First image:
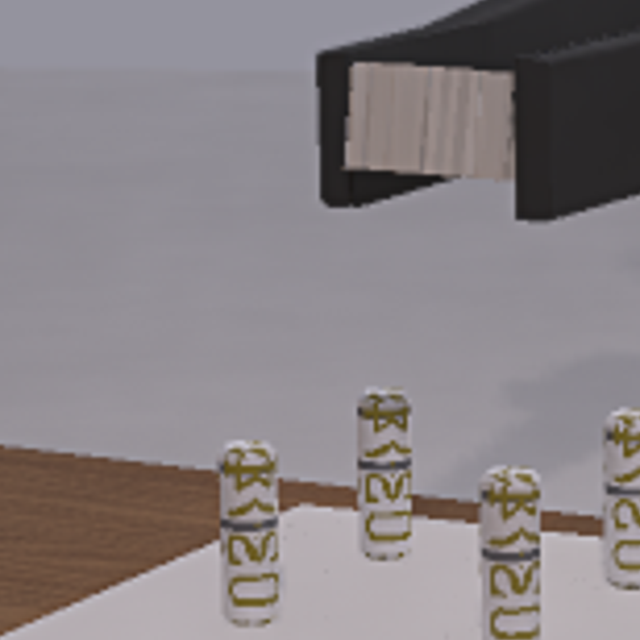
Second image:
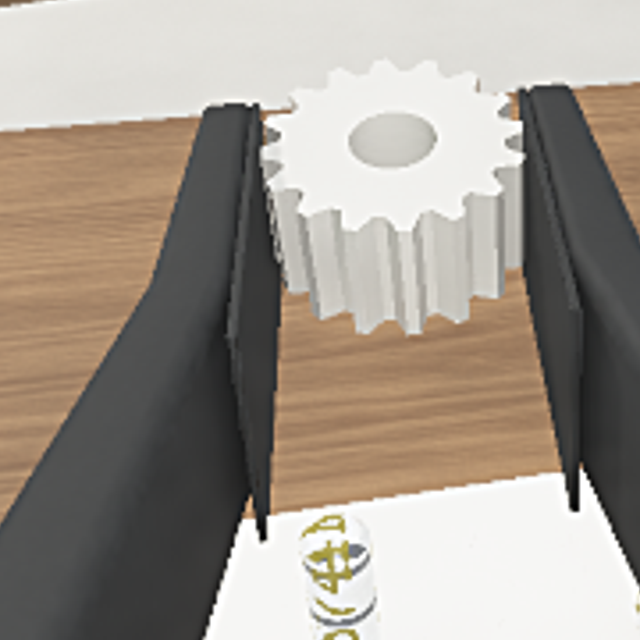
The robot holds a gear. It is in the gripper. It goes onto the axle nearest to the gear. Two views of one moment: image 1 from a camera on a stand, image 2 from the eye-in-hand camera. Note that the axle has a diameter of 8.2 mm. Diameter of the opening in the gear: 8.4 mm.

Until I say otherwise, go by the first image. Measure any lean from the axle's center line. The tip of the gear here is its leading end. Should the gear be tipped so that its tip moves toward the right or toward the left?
Its tip should move toward the right.
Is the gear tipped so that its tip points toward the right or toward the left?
Its tip points toward the left.
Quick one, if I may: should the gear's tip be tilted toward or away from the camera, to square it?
Away
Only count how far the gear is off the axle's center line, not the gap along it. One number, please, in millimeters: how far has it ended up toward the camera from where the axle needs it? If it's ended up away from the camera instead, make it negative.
-4.2 mm
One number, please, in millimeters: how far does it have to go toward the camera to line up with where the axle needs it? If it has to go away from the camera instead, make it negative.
+4.2 mm
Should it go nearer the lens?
Yes
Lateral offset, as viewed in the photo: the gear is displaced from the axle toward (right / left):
Left
